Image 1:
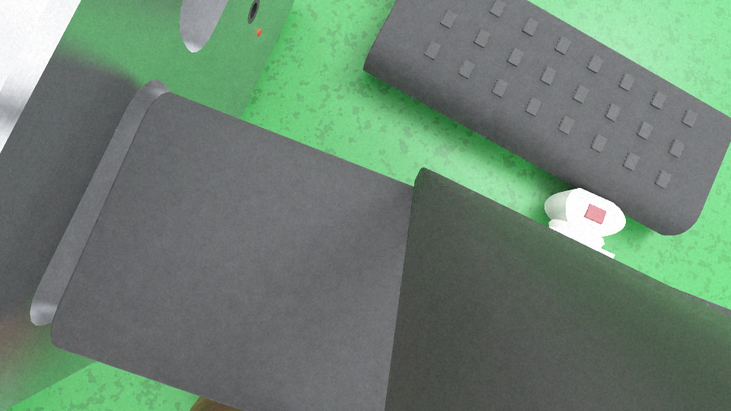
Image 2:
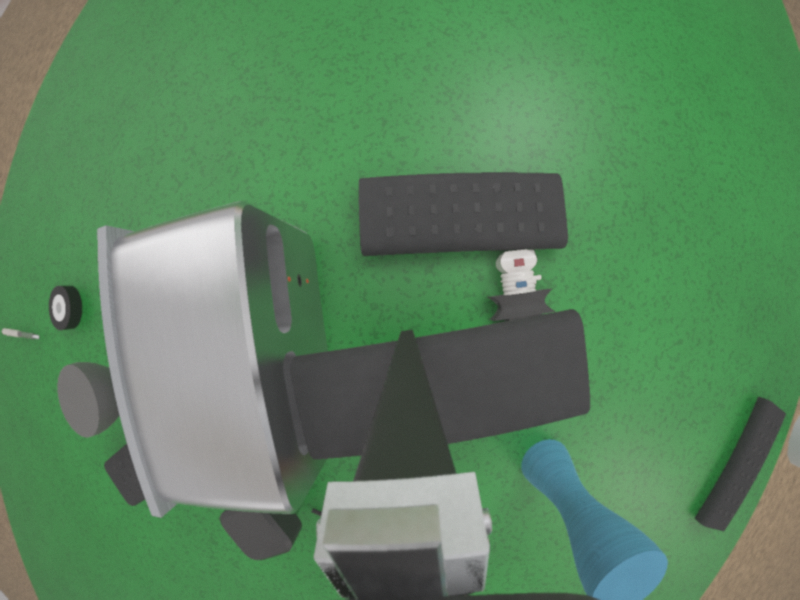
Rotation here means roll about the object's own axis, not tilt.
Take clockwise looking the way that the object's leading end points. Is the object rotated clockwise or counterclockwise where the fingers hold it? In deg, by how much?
Clockwise, 23°
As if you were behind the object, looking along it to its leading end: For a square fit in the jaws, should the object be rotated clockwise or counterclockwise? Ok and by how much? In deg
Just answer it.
Counterclockwise, 23°
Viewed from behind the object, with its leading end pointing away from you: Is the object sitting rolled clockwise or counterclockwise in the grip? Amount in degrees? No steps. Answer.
Clockwise, 23°
